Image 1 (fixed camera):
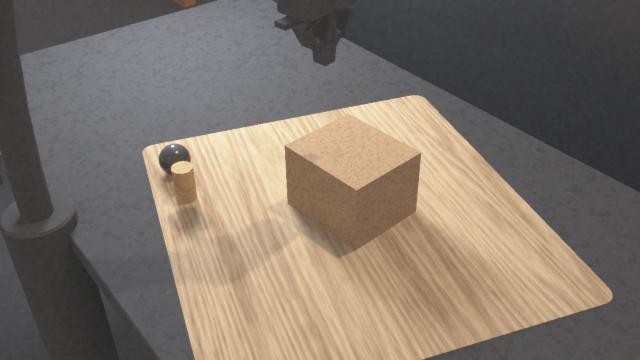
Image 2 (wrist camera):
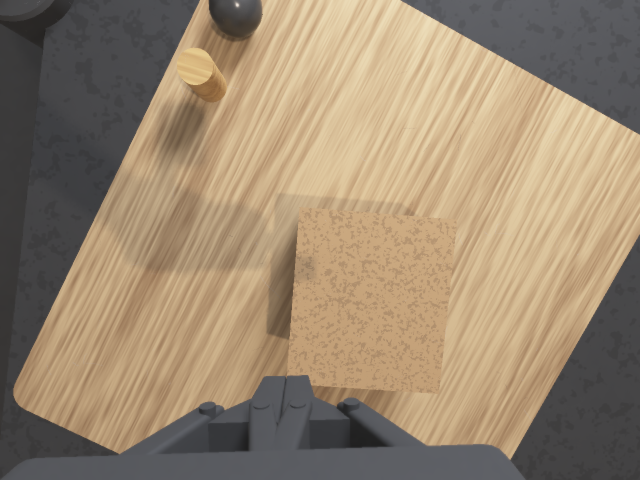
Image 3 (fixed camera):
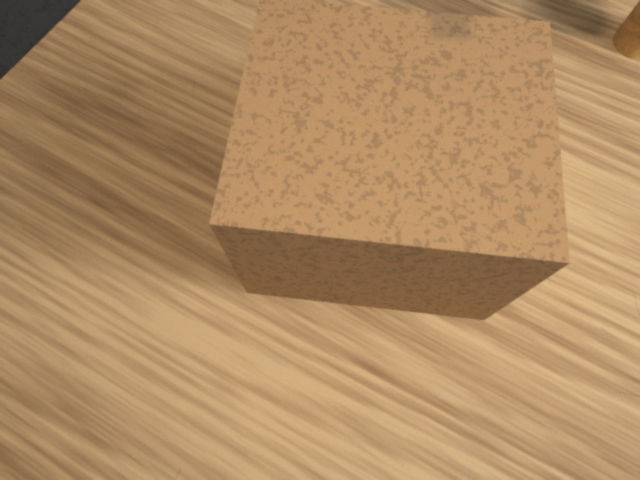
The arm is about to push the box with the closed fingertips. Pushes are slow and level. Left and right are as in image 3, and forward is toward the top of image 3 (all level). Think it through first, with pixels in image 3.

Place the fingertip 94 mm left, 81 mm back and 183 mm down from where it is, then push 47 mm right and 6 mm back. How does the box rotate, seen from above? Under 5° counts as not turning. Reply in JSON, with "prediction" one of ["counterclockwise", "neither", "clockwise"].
Center of mass: (381, 172)
Path: (177, 235) to (281, 246)
Looking along the push, its line passes 42 mm right of the center of mass.
Pushing on the right turns it counterclockwise.
Answer: {"prediction": "counterclockwise"}
